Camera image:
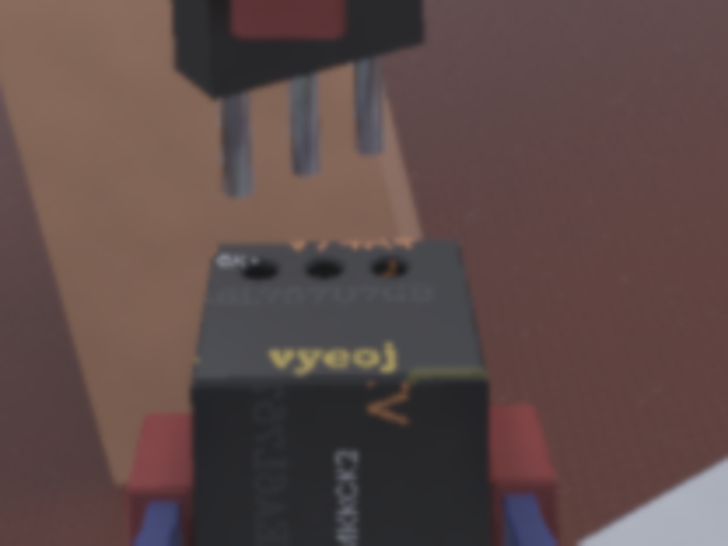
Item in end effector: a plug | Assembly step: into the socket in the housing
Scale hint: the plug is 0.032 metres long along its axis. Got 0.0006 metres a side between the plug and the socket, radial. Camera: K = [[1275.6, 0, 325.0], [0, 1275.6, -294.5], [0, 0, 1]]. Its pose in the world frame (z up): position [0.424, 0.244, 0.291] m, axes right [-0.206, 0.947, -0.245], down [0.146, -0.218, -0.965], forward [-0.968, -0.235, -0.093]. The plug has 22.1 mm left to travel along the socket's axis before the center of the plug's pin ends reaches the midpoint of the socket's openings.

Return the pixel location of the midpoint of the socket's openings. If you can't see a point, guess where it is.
[324, 267]
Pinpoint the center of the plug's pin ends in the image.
[306, 169]
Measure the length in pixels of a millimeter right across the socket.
8.1
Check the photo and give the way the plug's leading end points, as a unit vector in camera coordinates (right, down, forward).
[0.03, 0.99, 0.12]
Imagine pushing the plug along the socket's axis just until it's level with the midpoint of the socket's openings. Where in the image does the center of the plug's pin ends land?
[310, 368]
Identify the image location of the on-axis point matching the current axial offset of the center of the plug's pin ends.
[321, 93]
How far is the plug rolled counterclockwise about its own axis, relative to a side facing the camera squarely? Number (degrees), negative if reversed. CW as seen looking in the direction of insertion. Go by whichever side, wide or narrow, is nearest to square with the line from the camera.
29
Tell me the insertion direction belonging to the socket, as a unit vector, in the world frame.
[0.06, -0.22, -0.97]
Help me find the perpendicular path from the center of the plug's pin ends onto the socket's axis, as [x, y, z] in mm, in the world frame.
[-20.3, -3.0, -0.5]
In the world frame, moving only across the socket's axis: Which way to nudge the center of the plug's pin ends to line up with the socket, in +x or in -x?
-x
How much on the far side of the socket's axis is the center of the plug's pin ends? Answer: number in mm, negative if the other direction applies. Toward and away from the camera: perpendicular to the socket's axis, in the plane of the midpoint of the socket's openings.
-20
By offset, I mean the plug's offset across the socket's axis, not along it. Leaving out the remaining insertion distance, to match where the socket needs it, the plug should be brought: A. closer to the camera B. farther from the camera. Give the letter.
B
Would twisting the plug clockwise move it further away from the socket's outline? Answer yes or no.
No
